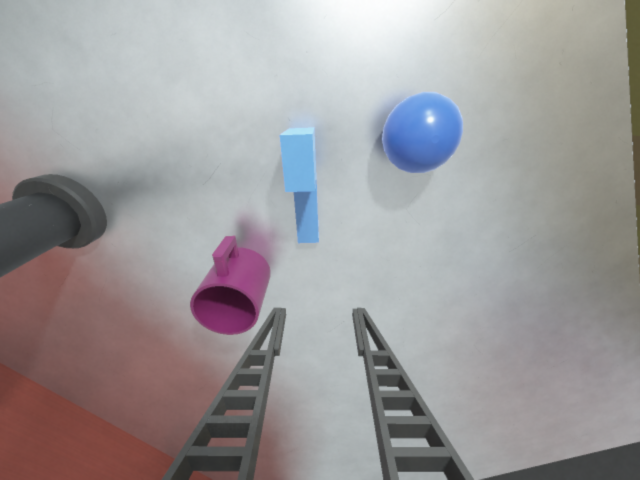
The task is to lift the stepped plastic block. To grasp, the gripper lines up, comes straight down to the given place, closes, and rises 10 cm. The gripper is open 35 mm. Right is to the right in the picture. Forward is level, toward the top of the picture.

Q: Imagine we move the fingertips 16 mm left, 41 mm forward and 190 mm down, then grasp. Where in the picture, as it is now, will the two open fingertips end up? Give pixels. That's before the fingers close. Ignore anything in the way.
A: (289, 163) and (321, 163)

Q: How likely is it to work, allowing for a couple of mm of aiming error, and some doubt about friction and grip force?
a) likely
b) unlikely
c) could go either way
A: a

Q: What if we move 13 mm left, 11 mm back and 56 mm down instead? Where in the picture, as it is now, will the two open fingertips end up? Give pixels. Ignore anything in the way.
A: (278, 269) and (325, 269)

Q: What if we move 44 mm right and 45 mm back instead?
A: (363, 366) and (420, 367)
